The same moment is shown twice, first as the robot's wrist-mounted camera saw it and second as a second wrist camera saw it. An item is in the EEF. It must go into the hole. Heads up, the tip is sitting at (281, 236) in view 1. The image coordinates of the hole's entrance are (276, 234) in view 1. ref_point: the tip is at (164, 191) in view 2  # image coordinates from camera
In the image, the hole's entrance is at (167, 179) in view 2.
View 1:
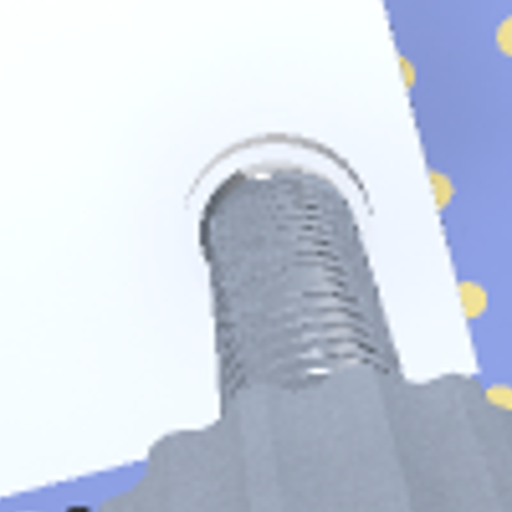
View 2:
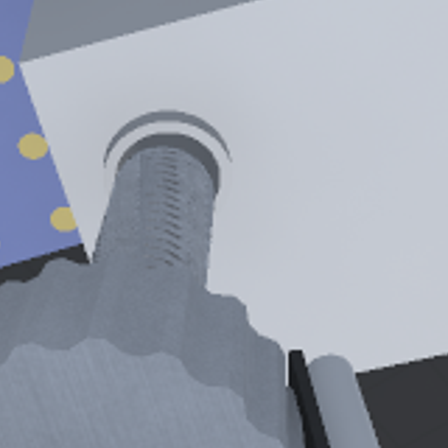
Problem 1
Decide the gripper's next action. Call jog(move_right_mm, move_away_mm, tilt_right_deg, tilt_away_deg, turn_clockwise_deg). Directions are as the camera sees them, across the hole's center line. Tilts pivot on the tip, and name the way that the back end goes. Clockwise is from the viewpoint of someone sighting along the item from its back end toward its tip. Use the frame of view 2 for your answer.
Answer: jog(0.8, -0.8, 6, 6, 0)
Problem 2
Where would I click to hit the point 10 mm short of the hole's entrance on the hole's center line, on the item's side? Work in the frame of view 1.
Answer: (274, 262)
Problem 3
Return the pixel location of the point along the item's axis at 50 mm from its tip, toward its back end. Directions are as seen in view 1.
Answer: (325, 459)
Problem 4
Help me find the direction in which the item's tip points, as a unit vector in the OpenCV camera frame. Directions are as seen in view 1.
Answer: [-0.17, -0.61, 0.77]
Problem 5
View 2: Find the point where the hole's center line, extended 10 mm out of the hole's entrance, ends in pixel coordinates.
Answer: (169, 205)
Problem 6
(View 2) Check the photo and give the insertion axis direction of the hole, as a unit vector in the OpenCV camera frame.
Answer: [0.04, -0.38, 0.93]
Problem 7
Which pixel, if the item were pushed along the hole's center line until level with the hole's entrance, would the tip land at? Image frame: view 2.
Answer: (164, 183)
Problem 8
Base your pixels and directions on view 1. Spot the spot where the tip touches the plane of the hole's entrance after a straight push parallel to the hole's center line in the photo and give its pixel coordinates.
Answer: (282, 228)
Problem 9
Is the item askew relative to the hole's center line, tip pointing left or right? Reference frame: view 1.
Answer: left
